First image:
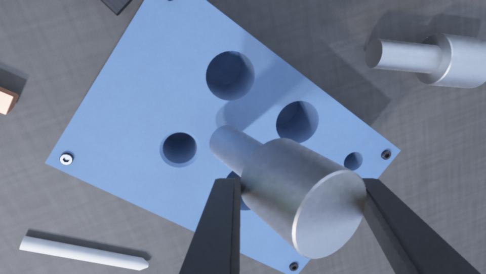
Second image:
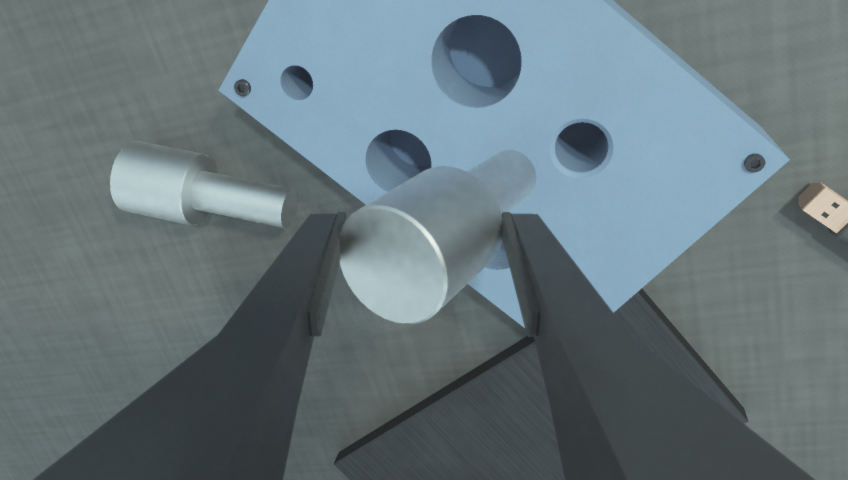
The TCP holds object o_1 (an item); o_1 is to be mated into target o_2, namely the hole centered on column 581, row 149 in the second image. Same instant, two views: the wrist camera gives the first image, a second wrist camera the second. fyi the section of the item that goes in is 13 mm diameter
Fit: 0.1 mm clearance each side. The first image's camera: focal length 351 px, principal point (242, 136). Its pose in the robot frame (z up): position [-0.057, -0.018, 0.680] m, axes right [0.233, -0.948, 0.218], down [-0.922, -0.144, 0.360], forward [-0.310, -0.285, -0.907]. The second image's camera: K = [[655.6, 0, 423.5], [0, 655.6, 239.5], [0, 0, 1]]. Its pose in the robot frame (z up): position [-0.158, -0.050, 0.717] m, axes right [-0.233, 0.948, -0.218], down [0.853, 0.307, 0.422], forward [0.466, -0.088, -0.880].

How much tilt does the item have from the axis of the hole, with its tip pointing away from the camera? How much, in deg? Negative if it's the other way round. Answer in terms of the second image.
-2
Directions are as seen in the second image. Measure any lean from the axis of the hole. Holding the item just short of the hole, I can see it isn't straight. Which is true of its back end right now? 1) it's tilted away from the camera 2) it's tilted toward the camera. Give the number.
1
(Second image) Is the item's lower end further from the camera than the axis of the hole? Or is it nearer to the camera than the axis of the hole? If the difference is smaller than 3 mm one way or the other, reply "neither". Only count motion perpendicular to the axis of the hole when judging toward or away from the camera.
further
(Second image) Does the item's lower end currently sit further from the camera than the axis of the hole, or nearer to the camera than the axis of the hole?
further
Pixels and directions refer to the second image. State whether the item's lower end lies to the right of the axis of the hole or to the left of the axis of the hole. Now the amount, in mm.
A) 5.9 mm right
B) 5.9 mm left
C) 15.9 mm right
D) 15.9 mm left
D
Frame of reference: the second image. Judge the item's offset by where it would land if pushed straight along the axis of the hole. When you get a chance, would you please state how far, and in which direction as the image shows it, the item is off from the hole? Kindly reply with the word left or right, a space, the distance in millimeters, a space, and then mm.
left 15.9 mm
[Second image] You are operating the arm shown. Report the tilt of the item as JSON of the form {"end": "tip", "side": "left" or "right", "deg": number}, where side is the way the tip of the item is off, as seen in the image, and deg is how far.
{"end": "tip", "side": "right", "deg": 18}
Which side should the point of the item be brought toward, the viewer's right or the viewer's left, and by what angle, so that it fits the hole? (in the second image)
The viewer's left, 18°
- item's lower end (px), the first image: (225, 141)
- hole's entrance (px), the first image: (180, 149)
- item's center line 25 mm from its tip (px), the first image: (262, 167)
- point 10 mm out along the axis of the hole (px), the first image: (181, 160)
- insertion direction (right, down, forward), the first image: [-0.22, -0.36, 0.91]
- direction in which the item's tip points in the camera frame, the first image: [-0.51, -0.31, 0.80]
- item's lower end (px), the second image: (511, 175)
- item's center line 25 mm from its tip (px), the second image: (466, 209)
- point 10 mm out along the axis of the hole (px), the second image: (580, 161)
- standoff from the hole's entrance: 8.6 mm
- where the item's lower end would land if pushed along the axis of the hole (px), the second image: (515, 164)
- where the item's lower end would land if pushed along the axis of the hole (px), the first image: (221, 133)
